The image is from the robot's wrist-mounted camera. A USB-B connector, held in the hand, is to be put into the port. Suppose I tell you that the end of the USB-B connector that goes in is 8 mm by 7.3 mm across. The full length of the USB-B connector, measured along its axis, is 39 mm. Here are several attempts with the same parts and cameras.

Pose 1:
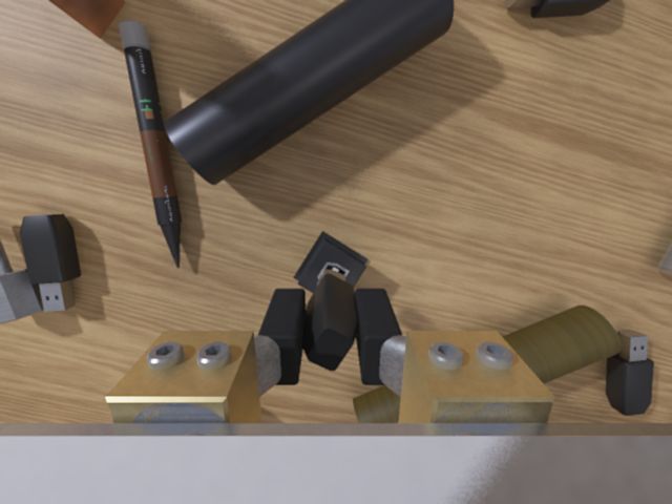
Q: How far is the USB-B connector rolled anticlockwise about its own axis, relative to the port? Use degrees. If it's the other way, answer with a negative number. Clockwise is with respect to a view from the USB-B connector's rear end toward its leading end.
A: 3

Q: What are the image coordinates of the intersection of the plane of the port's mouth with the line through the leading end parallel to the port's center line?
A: [328, 271]

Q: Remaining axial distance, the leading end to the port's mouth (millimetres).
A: Unclear when looking along the axis: about 7 to 21 mm. A look from the side would help.

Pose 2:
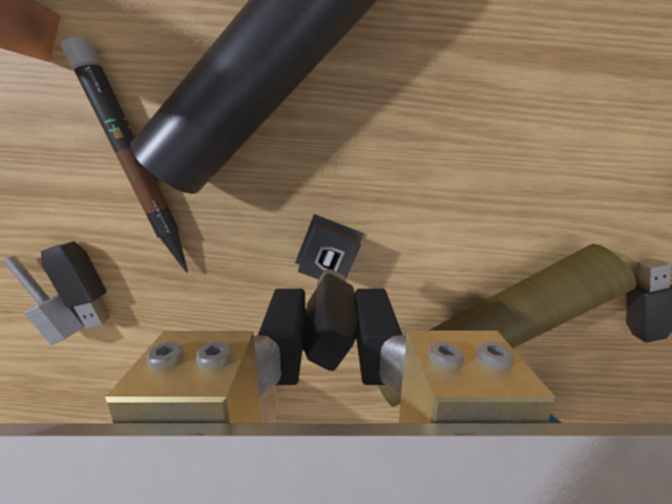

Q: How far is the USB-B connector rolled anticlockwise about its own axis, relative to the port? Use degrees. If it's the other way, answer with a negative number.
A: -9

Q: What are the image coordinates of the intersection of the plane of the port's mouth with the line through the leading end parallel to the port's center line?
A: [330, 261]

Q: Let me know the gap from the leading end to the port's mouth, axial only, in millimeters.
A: 17.6

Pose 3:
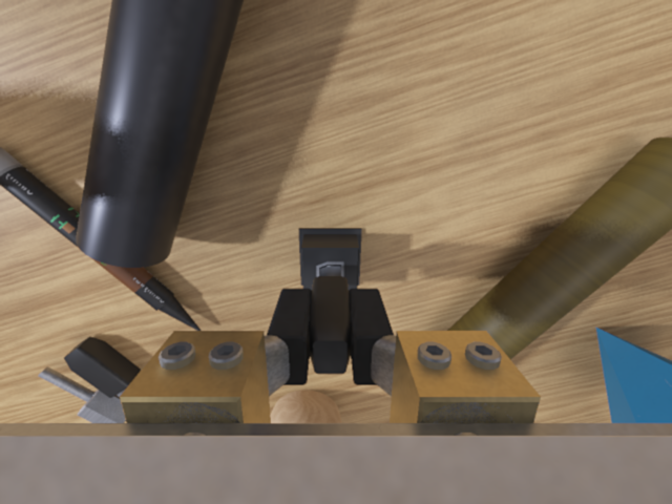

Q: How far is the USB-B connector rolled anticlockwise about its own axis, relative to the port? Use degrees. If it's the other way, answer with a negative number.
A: 0

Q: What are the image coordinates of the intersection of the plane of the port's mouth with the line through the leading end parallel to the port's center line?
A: [330, 274]

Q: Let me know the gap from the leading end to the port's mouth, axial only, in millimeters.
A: 0.6
